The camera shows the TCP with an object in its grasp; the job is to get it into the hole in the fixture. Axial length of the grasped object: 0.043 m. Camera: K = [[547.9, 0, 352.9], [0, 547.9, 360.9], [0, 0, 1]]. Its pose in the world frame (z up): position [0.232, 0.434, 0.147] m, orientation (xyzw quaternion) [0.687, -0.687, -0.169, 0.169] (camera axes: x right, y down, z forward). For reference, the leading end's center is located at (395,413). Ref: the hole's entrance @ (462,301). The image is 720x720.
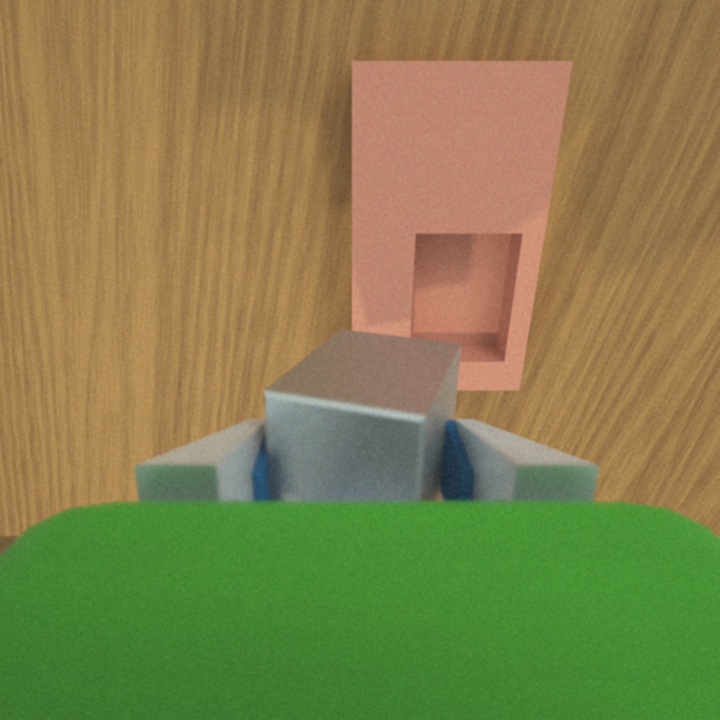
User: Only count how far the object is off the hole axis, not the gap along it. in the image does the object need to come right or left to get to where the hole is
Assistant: right
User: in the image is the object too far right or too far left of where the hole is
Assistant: too far left
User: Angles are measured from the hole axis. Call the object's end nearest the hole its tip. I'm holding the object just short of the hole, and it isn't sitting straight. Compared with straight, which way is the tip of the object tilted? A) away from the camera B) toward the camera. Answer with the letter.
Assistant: A
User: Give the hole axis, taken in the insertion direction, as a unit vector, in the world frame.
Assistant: [0.00, 0.00, -1.00]
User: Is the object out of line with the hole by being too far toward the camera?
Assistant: No
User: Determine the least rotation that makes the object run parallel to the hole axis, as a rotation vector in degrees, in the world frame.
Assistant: [18, -8, 0]
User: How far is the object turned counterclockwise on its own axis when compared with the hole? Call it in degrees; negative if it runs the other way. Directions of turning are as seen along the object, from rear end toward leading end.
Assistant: 0
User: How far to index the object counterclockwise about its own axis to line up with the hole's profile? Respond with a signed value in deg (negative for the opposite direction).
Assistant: 0
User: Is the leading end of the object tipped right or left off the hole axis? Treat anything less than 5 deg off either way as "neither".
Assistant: Right
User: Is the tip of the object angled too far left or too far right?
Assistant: Too far right
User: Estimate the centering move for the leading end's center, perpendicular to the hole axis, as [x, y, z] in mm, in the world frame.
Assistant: [10.6, -25.0, 0.0]
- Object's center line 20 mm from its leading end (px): (373,449)
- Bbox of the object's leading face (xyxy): [342, 331, 458, 491]
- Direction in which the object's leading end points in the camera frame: [0.32, -0.32, 0.89]
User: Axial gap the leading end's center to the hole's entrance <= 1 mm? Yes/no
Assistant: No
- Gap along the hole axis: 51 mm
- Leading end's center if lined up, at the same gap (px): (498,376)
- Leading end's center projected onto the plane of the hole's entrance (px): (385,330)
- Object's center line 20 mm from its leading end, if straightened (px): (402,462)
